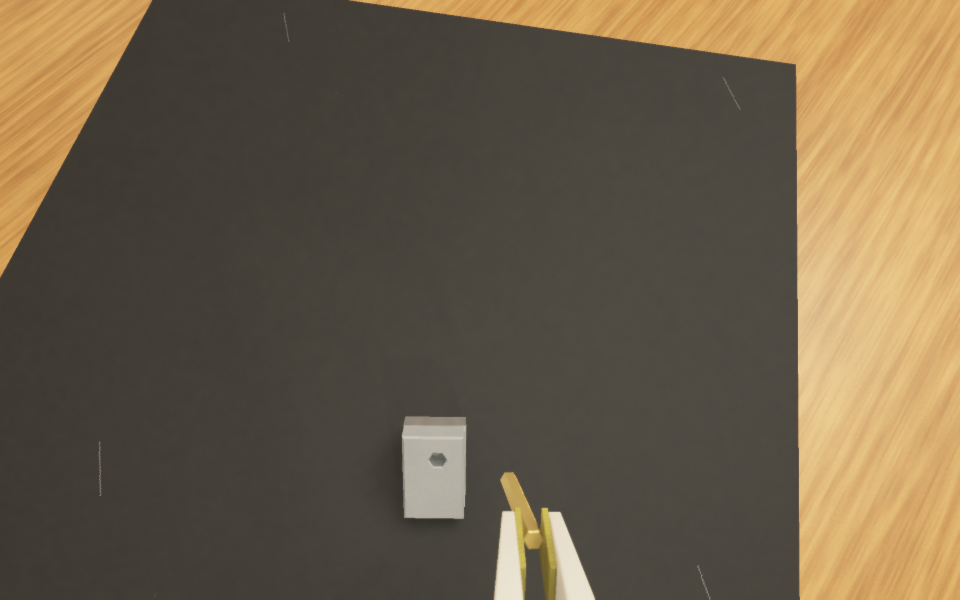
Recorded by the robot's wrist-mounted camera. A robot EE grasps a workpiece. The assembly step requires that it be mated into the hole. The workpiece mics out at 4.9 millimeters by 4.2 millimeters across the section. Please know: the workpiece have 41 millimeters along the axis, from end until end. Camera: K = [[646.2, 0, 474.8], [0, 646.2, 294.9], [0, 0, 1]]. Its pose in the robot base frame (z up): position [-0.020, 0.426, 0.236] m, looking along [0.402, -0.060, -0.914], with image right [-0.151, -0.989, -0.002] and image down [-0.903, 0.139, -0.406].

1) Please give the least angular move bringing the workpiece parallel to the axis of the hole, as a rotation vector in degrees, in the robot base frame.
[-6, -13, -4]

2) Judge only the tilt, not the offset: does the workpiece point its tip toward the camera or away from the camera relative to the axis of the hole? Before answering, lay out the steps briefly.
If it were straight, the workpiece would be seen about 33° from end-on
It's seen about 20° from end-on
Its back end leans 33 - 20 = 13° toward the camera, so its tip points away from the camera
Answer: away

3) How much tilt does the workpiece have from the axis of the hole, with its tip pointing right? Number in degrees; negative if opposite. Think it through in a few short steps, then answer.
Tip at [508, 479]
30 mm back along its center line: [526, 521]
If it were straight, that would be at [513, 549]
The difference has a component of 11.2 px right
At about 4.18 px/mm, that's 11.2 / 4.18 = 2.7 mm
Its back end leans asin(2.7 / 30) = 5° that way, so its tip points left
Answer: -5

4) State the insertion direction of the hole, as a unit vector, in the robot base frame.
[0.64, -0.11, -0.76]

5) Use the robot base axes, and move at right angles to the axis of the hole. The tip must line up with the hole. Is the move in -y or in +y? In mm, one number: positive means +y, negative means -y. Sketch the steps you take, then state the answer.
Move right ≈ -21.8 mm, along [-0.18, -0.98, -0.01]
Move away from the camera ≈ 10.1 mm, along [-0.75, 0.14, -0.65]
y: -21.8 × -0.98 + 10.1 × 0.14 = 22.8 mm
Answer: 22.8

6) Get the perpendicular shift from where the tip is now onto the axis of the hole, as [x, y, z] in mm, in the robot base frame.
[-3.6, 22.9, -6.3]

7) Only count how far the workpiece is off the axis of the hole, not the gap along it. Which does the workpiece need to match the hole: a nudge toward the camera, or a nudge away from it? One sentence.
It needs a nudge away from the camera.

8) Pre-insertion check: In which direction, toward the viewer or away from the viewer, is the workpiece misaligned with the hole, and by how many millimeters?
Toward the viewer, 10.1 mm
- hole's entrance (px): [437, 460]
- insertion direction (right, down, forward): [0.01, -0.29, 0.96]
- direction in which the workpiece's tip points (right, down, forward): [-0.09, -0.05, 0.99]
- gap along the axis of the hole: 25.5 mm
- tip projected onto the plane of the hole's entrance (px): [505, 435]
